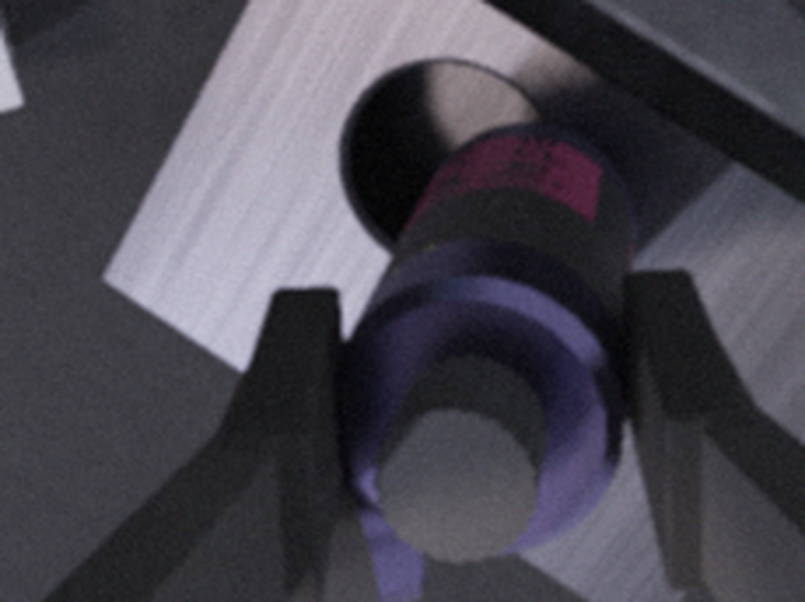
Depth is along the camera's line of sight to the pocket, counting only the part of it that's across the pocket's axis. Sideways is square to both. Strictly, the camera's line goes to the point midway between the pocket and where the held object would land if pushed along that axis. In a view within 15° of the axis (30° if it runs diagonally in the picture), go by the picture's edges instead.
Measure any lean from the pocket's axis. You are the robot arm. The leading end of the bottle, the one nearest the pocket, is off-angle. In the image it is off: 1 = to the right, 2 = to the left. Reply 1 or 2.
2
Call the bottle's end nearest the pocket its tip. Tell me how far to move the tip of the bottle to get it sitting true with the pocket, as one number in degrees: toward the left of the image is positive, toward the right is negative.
-3°
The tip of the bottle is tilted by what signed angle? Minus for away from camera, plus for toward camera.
-6°
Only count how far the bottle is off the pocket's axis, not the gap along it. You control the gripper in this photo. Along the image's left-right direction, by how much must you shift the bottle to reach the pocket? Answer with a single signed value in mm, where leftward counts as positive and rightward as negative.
+16 mm
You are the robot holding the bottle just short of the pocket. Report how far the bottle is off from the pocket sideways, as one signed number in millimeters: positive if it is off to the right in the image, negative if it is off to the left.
+16 mm
